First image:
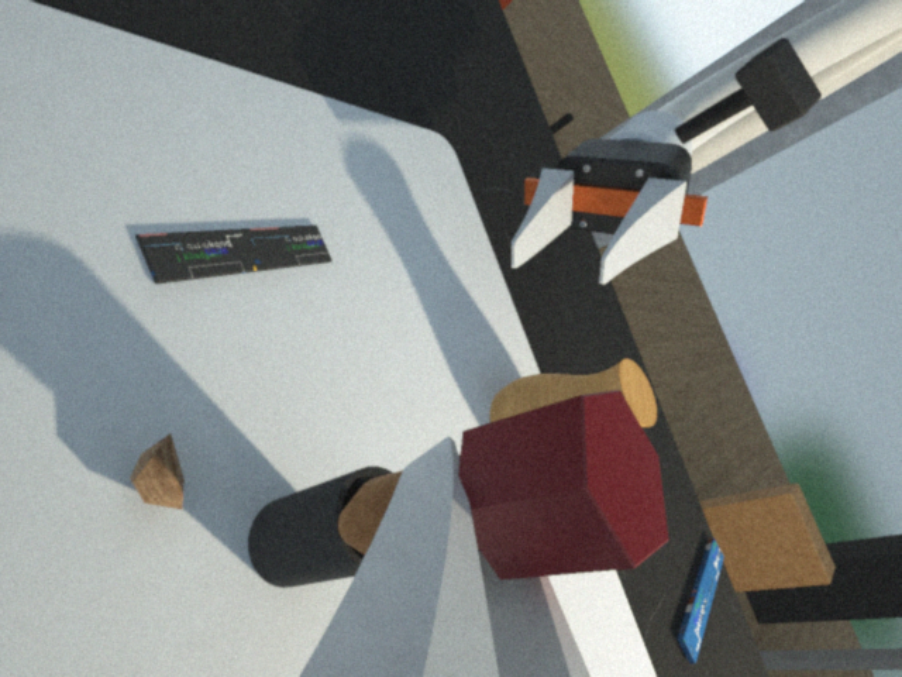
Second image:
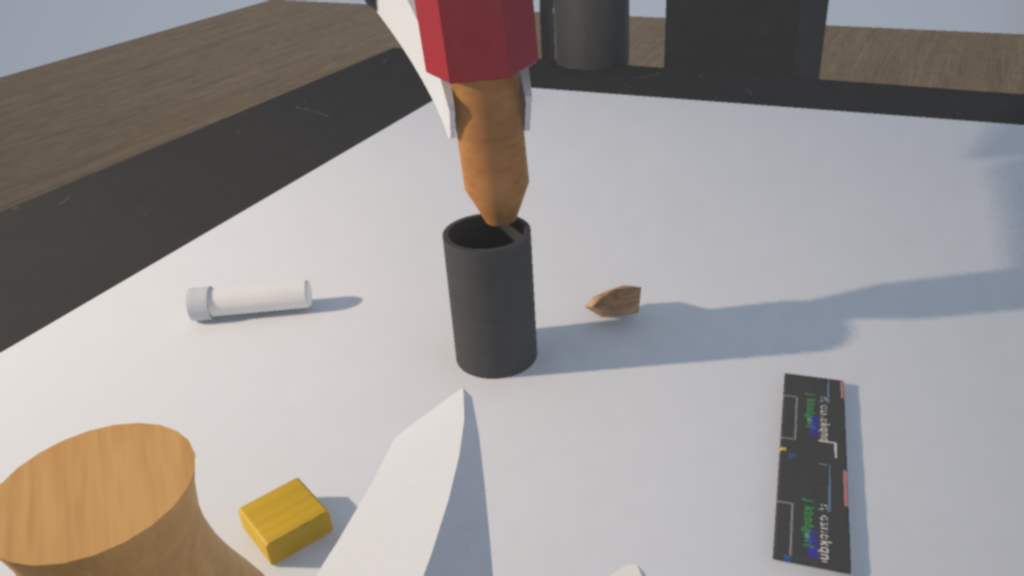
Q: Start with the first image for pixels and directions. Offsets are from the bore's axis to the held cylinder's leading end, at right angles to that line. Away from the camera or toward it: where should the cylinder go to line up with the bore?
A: Away from it
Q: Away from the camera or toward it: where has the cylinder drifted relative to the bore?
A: Toward it
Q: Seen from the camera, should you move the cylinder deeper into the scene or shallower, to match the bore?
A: Deeper
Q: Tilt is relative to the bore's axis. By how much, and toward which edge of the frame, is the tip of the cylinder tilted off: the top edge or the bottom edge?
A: 2° toward the top edge
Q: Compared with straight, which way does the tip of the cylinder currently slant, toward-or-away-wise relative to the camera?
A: Toward the camera
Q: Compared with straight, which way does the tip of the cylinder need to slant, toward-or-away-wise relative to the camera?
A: Away from the camera
